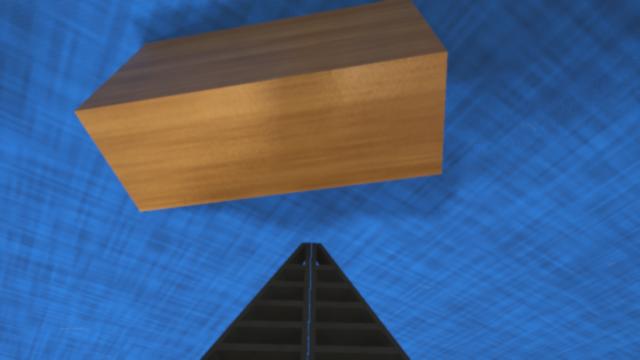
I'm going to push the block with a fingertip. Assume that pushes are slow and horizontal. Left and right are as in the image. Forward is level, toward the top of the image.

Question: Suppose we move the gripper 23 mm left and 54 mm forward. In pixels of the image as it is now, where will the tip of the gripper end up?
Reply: (229, 130)

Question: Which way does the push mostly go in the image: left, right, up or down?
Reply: up

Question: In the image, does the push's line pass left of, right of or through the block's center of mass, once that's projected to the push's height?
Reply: Left of it

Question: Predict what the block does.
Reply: It slides, and turns clockwise by about 20° (seen from above).
